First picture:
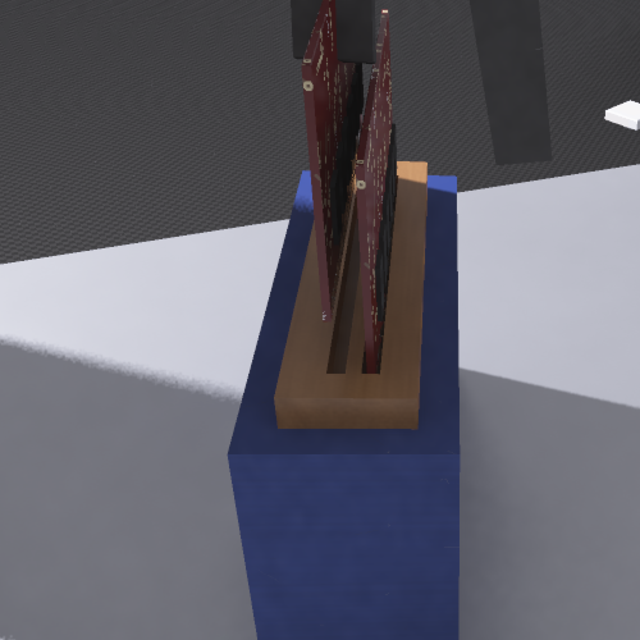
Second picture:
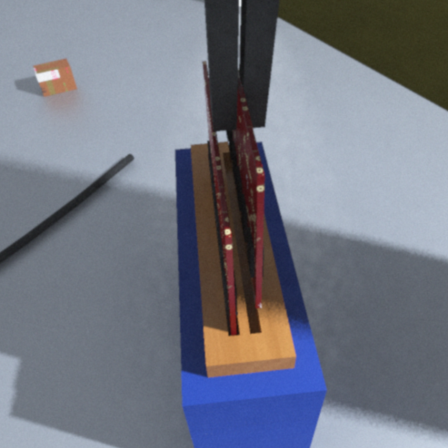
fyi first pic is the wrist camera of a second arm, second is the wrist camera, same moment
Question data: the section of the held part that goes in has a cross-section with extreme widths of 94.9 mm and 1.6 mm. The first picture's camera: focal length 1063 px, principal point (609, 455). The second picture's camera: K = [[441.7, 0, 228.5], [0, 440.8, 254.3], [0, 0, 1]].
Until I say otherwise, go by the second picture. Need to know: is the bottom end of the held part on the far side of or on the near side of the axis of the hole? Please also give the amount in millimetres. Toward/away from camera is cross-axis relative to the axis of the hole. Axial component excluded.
0.5 mm to the far side
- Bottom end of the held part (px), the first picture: (346, 214)
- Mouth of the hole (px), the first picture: (353, 258)
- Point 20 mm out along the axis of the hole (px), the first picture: (348, 178)
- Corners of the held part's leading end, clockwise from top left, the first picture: (356, 138), (362, 138), (332, 316), (324, 315)
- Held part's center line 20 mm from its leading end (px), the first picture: (340, 128)
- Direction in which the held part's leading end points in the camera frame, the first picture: [-0.09, 0.79, 0.61]
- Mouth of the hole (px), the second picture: (238, 225)
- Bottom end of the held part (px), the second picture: (240, 202)
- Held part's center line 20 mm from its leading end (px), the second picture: (238, 157)
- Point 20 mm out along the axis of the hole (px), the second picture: (237, 185)
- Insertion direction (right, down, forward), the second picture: [0.04, 0.66, 0.75]
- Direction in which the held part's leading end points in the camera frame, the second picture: [0.04, 0.66, 0.75]
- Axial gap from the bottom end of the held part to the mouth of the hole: 11.4 mm
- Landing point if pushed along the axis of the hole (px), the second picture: (240, 224)
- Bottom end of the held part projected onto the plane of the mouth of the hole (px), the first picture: (349, 259)
